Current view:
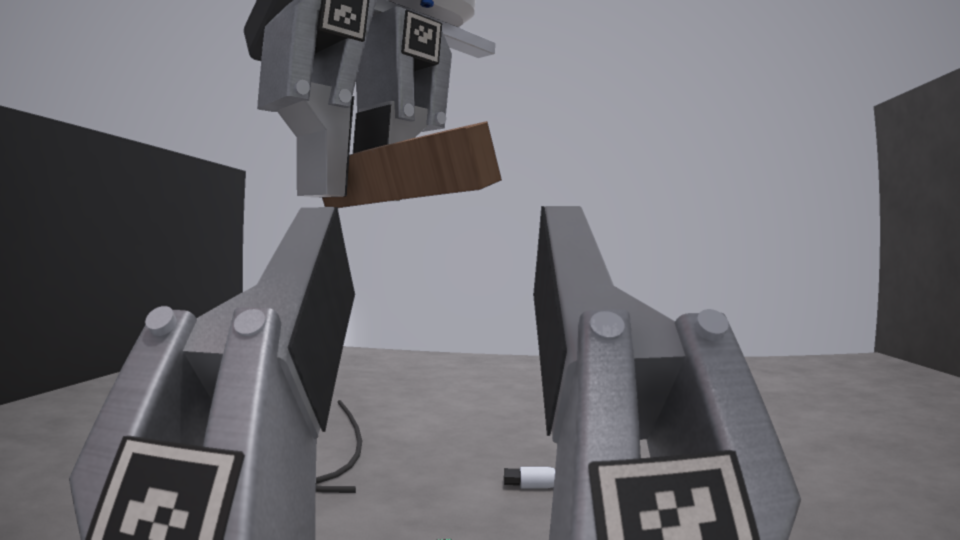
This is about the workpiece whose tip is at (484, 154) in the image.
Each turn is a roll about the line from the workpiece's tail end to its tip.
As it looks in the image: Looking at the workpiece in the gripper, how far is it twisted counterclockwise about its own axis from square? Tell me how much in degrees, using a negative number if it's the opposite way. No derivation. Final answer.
22
